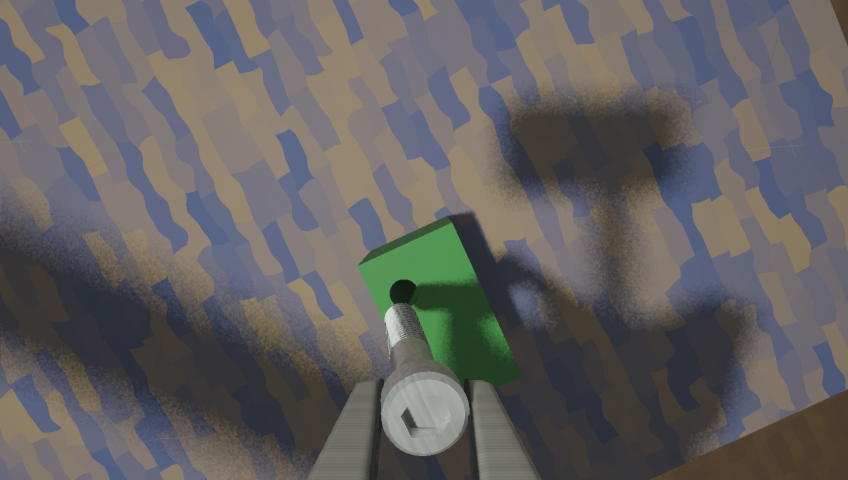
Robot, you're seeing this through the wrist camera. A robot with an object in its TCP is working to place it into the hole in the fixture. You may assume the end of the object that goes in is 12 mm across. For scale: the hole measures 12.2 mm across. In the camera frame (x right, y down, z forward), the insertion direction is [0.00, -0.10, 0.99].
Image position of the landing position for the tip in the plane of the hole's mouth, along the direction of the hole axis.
x=404, y=299
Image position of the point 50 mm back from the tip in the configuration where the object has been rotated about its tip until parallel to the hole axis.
x=391, y=370
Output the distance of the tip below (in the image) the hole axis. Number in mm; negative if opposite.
2.4
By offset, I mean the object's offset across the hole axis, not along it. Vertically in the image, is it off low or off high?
Low
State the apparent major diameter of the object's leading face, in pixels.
32 px
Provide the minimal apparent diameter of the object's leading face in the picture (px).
31 px
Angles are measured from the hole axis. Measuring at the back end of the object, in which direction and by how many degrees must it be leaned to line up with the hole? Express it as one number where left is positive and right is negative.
+7°
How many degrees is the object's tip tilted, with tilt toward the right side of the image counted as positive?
-7°
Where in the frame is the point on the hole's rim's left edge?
x=389, y=293
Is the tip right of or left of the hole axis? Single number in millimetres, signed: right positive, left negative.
0.1
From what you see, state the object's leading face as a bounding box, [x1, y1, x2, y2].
[384, 302, 416, 334]
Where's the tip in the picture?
x=400, y=318
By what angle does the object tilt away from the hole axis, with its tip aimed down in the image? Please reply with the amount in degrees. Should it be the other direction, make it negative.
-1
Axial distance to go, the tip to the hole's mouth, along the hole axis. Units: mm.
Unclear when looking along the axis: about 28 to 49 mm. A side view would help.
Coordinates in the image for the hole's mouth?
x=404, y=293
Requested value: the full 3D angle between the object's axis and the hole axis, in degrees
7°
